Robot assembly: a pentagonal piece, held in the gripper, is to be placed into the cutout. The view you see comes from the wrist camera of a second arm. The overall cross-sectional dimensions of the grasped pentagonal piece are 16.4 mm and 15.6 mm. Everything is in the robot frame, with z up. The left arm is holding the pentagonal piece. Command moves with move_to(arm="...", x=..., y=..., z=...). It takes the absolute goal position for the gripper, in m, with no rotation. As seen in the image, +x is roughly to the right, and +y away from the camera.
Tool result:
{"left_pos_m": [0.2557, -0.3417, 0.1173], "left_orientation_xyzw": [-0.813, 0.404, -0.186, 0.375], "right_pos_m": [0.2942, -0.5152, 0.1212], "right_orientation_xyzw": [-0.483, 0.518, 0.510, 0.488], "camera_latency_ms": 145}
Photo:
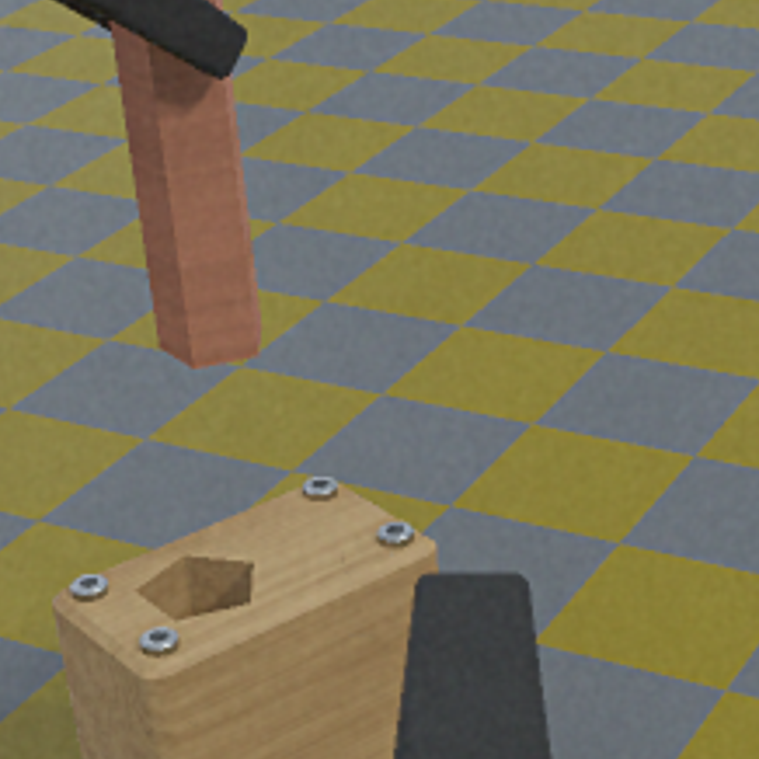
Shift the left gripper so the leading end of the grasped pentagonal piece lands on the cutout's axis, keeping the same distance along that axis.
move_to(arm="left", x=0.2509, y=-0.3598, z=0.1173)
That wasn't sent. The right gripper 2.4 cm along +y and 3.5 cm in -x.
move_to(arm="right", x=0.2592, y=-0.4912, z=0.1212)
